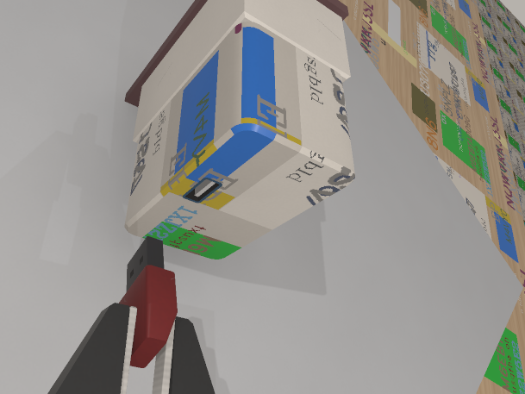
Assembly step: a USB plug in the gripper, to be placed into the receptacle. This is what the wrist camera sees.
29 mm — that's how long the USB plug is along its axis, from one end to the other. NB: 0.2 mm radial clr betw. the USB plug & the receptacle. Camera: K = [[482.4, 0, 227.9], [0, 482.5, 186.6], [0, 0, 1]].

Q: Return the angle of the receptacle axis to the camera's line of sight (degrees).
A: 58°
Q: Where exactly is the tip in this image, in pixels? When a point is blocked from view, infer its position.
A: (144, 252)
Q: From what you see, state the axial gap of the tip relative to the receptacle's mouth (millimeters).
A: 24 mm
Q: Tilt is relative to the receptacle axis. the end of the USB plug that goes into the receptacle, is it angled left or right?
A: left
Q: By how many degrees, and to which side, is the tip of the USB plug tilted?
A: 7° to the left
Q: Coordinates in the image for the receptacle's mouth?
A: (201, 190)
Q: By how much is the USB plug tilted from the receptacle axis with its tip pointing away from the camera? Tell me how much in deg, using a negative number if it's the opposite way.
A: +19
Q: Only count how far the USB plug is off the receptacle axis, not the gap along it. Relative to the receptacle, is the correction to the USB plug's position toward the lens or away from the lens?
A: Away from the lens
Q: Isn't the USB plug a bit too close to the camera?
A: Yes
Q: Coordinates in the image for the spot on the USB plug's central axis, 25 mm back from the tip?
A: (145, 335)
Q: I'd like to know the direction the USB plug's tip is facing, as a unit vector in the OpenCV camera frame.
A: [-0.14, -0.62, 0.77]
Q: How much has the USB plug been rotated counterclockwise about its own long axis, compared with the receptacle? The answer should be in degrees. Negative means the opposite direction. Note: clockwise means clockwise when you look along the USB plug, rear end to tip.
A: +1
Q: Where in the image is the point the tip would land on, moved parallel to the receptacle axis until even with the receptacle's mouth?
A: (155, 175)
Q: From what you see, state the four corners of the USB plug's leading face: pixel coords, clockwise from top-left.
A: (147, 235), (163, 240), (142, 269), (126, 264)
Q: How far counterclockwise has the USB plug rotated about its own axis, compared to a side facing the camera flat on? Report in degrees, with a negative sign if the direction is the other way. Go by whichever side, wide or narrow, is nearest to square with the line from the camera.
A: -27
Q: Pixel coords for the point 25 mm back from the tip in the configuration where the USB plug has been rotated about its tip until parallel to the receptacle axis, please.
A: (131, 351)
